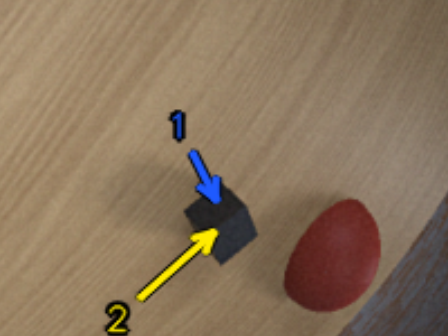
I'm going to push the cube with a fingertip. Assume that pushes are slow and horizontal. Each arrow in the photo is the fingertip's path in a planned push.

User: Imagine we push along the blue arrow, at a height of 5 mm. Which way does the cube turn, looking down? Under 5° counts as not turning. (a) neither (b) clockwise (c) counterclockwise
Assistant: b
